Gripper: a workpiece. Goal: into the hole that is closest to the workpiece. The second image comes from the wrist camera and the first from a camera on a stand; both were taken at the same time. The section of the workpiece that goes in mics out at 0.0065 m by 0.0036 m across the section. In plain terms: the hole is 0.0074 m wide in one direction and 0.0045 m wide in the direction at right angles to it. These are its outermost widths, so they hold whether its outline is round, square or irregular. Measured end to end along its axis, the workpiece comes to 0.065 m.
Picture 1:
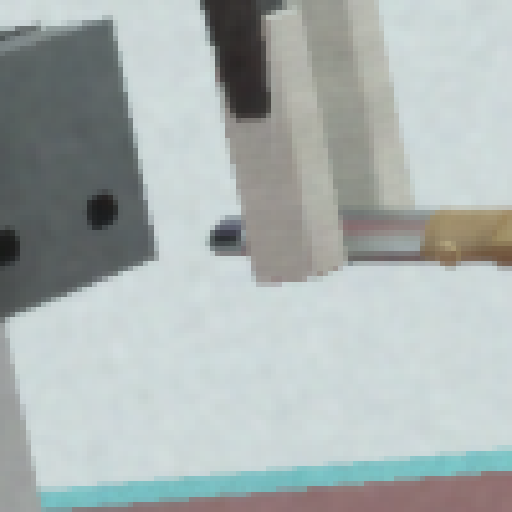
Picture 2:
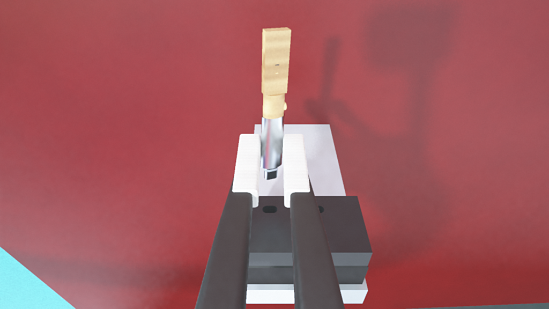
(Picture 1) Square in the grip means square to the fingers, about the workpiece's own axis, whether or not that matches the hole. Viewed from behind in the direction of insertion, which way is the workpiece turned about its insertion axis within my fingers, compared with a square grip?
Anticlockwise
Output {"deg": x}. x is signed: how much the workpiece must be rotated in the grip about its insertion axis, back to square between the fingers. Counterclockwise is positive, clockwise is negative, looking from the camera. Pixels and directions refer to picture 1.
{"deg": -20.9}
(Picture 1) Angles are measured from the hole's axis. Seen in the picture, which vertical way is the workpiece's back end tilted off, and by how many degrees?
Down, 4.9°
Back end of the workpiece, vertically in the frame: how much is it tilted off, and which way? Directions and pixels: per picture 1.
4.9°, down
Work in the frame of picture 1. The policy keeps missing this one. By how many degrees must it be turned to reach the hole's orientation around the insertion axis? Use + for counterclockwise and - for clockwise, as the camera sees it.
-20.8°
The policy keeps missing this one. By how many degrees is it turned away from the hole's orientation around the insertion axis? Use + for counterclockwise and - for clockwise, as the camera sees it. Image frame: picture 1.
20.8°
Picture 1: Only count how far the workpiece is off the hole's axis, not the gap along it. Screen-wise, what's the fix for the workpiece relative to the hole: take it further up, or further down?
Take it further up on the screen.
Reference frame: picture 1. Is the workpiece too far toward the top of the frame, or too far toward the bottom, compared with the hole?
Too far toward the bottom
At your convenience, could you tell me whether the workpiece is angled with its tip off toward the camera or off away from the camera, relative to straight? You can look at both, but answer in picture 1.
Away
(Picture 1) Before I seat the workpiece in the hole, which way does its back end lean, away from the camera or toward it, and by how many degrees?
Toward the camera, by 1.6 degrees.
